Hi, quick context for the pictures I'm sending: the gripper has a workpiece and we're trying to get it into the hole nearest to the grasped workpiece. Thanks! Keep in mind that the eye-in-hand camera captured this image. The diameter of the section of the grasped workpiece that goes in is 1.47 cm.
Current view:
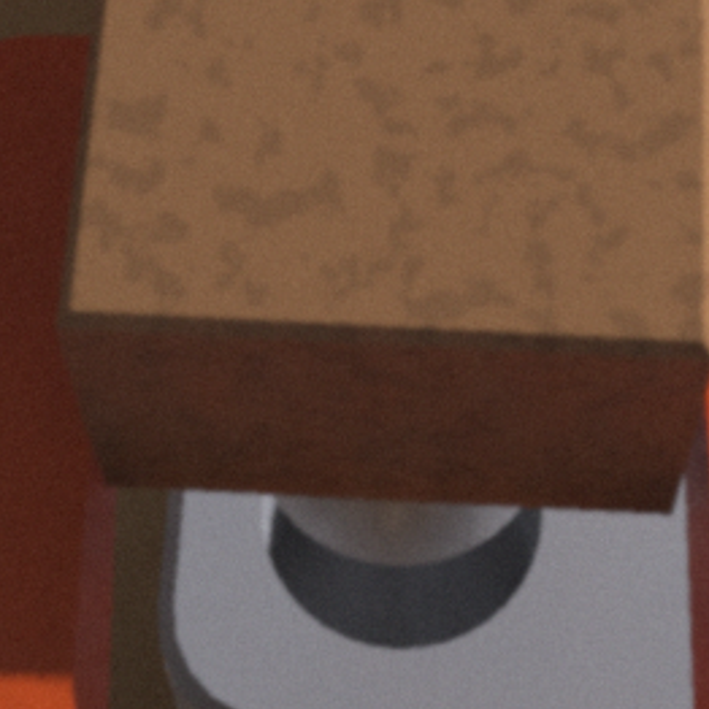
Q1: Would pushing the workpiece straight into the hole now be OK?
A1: Yes. It's lined up and straight, so guide it straight in.
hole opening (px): (402, 510)
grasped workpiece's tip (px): (400, 420)
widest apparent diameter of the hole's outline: 280 px
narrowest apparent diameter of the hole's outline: 267 px
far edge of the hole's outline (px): (402, 379)
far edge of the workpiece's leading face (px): (400, 283)
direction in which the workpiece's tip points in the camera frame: [0.00, 0.47, 0.88]
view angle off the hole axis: 18.7°
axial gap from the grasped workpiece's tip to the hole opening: 14 mm
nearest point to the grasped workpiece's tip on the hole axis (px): (402, 421)
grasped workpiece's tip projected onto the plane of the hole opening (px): (400, 510)
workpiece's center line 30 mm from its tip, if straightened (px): (400, 151)
